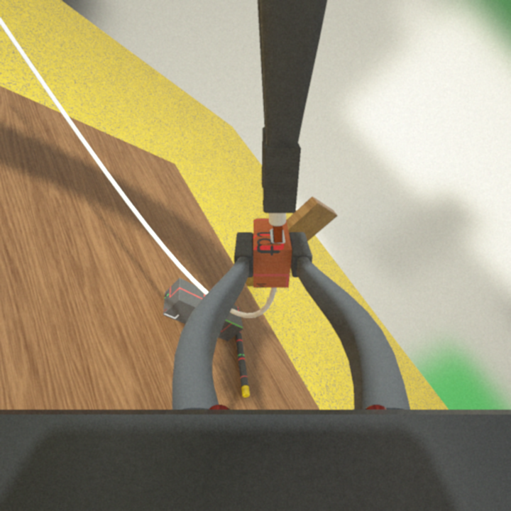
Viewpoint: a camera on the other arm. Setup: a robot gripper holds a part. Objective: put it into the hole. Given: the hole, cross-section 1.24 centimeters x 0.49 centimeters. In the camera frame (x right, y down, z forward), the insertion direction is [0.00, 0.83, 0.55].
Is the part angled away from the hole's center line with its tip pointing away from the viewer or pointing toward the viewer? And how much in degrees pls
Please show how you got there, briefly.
If it were straight, the part would be seen about 59° from end-on
It's seen about 49° from end-on
Its back end leans 59 - 49 = 10° toward the viewer, so its tip points away from the viewer
So: away, 10 degrees

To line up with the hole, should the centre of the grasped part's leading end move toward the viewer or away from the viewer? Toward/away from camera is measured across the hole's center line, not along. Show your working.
Tip at (277, 235), hole at (277, 235)
Gap along the axis ≈ 3.4 mm
Pushed straight in, it lands at (277, 240)
Its miss has a component of 4.9 px toward the viewer
Scale that way ≈ 1.0 px/mm
Offset = 4.9 / 1.0 = 4.9 mm
So: away

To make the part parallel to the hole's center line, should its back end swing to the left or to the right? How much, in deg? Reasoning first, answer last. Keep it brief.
Tip at (277, 235)
10 mm back along its center line: (277, 219)
If it were straight, that would be at (278, 217)
The difference has a component of 1.4 px to the left
At about 2.04 px/mm, that's 1.4 / 2.04 = 0.7 mm
Its back end leans asin(0.7 / 10) = 4° that way, so its tip points to the right
So: right, 4 degrees

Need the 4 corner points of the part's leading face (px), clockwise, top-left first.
(272, 228), (281, 227), (283, 242), (274, 243)

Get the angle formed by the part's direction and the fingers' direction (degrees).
11 degrees

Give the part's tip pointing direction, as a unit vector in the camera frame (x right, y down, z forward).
[0.08, 0.72, 0.69]

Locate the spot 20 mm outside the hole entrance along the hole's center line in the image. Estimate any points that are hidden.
(279, 201)
